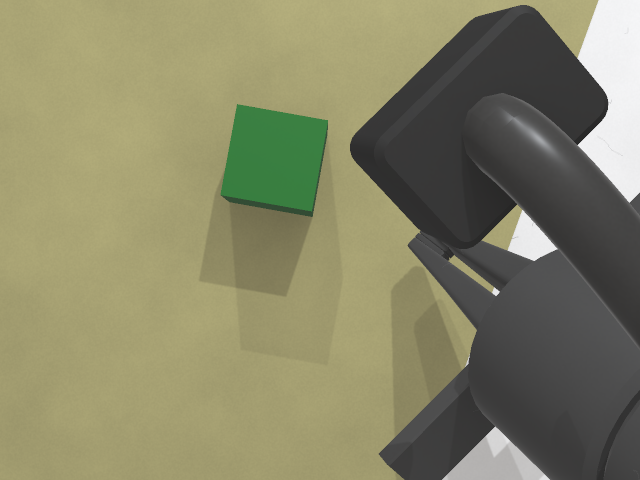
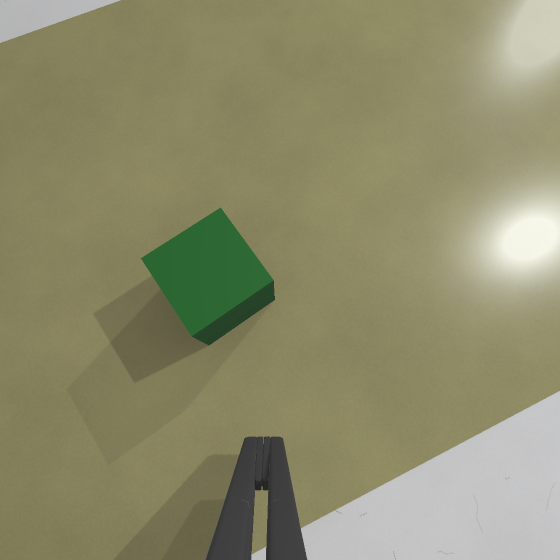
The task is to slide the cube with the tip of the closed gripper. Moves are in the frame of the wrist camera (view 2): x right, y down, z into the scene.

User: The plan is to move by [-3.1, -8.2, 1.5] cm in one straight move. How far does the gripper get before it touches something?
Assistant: About 3.6 cm
